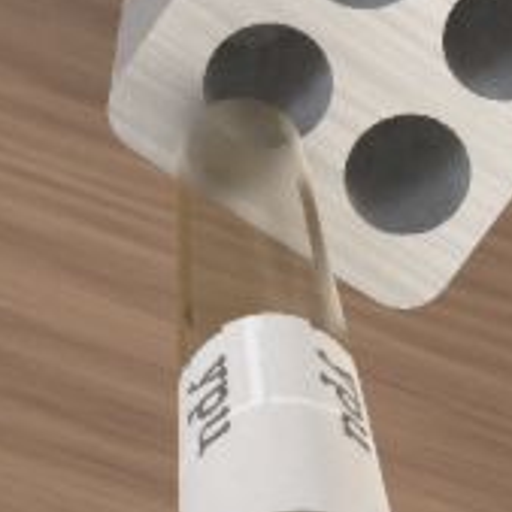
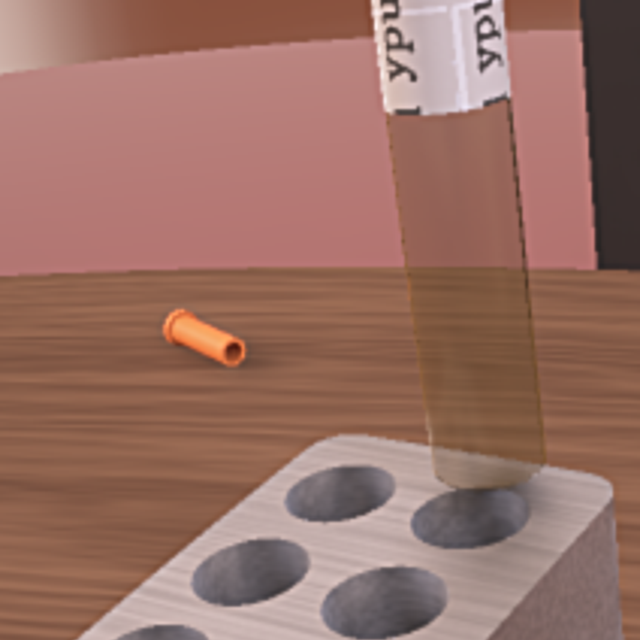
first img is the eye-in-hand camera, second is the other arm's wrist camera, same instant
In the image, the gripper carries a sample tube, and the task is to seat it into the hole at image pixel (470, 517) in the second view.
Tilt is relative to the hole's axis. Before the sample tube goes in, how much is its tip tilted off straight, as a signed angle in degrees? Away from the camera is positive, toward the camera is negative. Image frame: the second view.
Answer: -3.1°
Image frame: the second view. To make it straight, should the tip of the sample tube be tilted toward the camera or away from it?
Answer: The tip should be tilted 3.1° away from the camera.
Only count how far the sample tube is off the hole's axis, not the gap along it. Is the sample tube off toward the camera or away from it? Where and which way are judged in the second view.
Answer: away
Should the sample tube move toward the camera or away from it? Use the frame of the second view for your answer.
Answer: toward
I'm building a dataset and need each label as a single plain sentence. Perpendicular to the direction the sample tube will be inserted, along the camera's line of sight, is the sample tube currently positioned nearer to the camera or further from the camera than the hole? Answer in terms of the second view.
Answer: It is positioned further from the camera.
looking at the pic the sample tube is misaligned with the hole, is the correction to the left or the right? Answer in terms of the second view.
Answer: to the left
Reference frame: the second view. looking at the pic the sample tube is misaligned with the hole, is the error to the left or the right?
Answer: to the right
